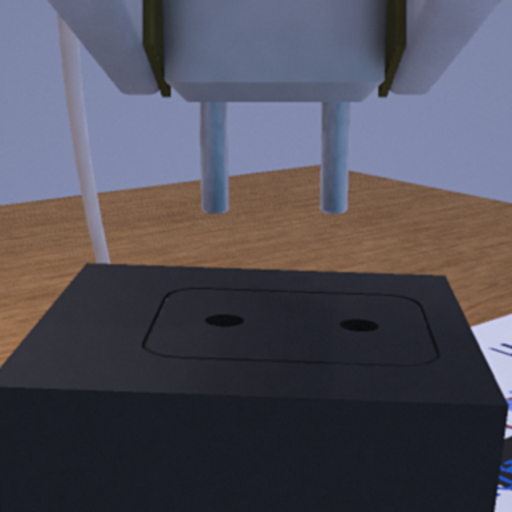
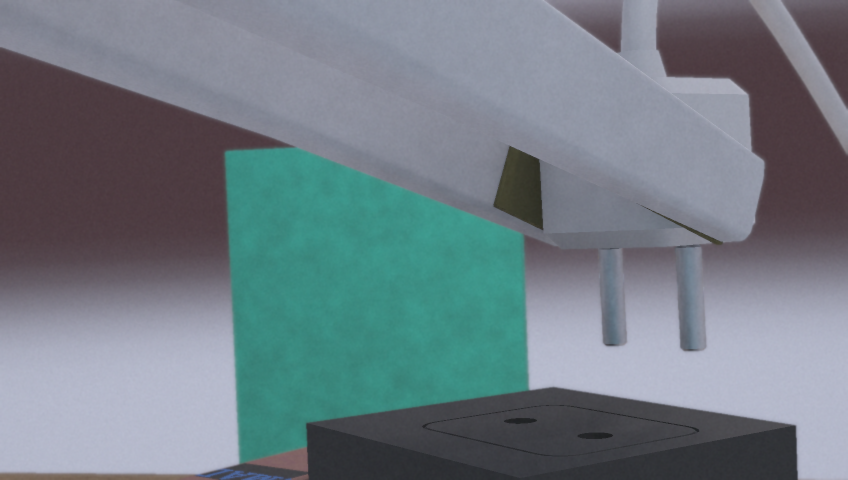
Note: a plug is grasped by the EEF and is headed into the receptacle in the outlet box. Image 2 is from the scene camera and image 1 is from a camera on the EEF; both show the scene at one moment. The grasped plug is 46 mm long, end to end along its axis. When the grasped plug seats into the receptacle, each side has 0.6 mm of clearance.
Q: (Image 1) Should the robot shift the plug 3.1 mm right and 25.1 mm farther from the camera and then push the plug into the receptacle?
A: Not yet. That move goes the wrong way. Shift the plug 3.1 mm right and 25.1 mm closer to the camera. Then push it straight in.
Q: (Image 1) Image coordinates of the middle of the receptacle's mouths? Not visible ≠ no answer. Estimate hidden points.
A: [291, 322]
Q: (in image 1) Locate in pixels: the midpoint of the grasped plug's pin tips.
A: [274, 212]
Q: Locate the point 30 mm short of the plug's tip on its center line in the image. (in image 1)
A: [274, 10]
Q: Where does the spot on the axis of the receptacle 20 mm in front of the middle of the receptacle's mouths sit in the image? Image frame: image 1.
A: [296, 179]
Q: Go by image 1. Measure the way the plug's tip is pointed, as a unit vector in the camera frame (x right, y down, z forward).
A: [0.00, 0.92, 0.39]
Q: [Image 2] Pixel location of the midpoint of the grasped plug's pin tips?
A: [653, 347]
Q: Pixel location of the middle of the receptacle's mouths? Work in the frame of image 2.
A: [556, 427]
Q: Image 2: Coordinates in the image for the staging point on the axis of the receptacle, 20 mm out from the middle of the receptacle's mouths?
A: [551, 304]
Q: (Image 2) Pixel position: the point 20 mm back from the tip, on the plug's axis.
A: [647, 233]
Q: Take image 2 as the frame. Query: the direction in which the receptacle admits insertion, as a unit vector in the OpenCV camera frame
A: [0.04, 1.00, 0.04]
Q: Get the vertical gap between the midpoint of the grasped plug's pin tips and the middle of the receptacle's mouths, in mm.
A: 10.3 mm
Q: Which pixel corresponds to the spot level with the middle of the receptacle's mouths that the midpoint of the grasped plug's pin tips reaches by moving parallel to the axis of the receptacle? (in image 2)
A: [655, 406]
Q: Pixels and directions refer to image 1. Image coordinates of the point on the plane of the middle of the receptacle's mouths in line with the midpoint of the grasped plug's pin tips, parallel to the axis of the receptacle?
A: [272, 274]
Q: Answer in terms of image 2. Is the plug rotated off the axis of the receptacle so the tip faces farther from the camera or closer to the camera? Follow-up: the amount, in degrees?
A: closer, 1.2 degrees
